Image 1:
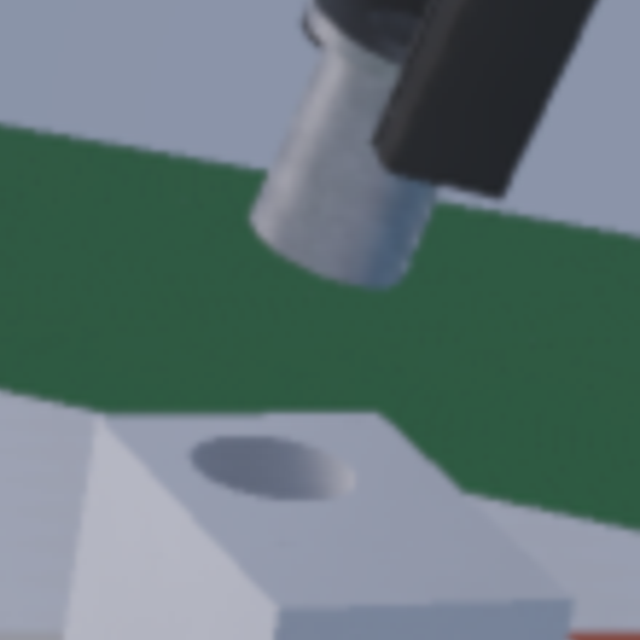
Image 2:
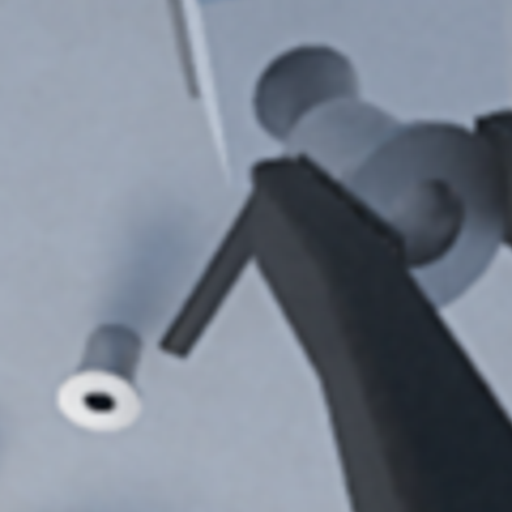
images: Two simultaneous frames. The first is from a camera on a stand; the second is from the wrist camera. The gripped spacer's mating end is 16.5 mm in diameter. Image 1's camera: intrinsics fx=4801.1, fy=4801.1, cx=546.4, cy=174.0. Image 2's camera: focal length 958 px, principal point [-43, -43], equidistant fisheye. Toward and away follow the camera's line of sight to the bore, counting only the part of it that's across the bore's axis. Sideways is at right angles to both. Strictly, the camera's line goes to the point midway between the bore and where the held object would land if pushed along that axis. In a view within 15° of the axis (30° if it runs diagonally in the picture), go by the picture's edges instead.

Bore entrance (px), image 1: [273, 467]
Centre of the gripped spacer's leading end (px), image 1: [327, 244]
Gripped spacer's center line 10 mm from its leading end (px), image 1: [364, 159]
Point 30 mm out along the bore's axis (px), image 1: [318, 191]
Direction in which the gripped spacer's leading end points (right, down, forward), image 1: [-0.38, 0.86, 0.34]
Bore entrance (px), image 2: [307, 96]
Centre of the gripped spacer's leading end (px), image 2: [339, 159]
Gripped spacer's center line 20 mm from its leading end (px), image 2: [406, 211]
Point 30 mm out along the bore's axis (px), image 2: [360, 197]
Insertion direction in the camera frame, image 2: [0.10, -0.29, 0.95]
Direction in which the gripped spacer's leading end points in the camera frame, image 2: [0.00, -0.09, 1.00]
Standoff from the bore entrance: 24.0 mm
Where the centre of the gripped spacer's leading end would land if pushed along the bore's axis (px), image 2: [299, 83]
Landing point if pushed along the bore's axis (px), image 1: [291, 463]
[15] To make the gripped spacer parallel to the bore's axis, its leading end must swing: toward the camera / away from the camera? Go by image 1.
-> Toward
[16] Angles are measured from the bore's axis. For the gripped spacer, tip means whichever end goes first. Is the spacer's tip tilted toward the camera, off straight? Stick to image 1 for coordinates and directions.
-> No.
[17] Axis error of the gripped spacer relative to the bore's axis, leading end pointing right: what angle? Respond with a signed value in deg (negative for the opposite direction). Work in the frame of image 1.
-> -13
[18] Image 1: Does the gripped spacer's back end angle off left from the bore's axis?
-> No
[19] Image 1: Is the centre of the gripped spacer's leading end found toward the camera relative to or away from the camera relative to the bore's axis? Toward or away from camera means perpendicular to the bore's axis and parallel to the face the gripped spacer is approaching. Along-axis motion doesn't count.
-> Away
